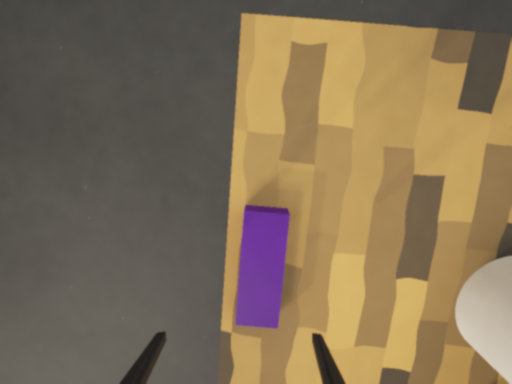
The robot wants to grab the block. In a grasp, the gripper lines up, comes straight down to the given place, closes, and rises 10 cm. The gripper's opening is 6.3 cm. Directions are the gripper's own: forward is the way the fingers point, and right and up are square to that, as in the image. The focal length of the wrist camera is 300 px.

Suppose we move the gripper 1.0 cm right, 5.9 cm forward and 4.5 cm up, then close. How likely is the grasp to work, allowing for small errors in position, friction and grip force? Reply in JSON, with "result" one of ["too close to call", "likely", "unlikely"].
{"result": "too close to call"}

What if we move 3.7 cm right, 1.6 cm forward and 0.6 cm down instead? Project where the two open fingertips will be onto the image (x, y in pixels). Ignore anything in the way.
(253, 325) and (383, 326)

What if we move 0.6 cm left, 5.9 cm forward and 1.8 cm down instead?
(187, 301) and (286, 301)

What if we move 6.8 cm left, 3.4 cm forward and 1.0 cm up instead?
(59, 278) and (175, 278)

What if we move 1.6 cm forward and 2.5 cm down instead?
(179, 359) and (305, 360)

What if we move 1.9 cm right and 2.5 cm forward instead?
(217, 305) and (340, 305)
